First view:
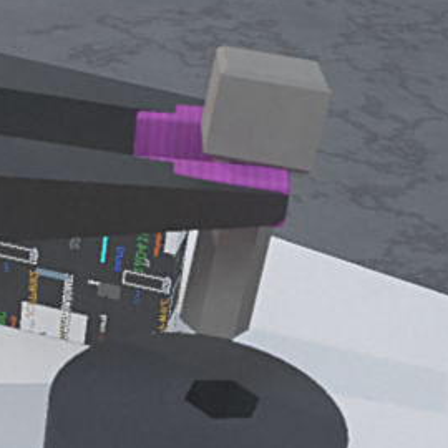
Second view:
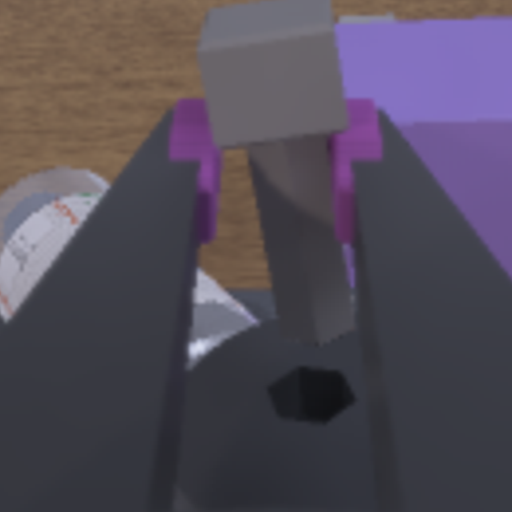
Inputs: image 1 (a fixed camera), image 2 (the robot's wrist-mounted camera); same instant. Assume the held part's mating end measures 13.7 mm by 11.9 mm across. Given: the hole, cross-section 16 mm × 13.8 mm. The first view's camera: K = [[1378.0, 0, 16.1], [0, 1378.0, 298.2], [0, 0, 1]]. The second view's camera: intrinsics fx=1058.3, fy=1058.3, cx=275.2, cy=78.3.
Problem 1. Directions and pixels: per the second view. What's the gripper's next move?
Tilt the held part's top 6° right and 3° closer to the camera, pivoting on its leading end. Twist it 14° counterclockwise, as seen from its top. Shift the held part 1.7 mm left and 4.4 mm farther from the camera. Then slide it straight in.
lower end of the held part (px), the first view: (213, 326)
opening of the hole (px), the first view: (222, 398)
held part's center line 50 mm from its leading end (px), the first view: (270, 76)
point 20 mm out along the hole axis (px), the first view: (237, 312)
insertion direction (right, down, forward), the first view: [-0.08, 0.87, 0.49]
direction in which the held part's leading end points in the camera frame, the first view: [-0.15, 0.90, 0.40]
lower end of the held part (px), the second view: (318, 325)
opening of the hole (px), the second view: (311, 394)
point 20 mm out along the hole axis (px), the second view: (306, 295)
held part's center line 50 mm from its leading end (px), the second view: (267, 30)
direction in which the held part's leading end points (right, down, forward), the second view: [0.16, 0.93, 0.32]
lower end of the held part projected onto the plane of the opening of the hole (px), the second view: (322, 411)
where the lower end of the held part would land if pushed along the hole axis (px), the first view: (200, 400)
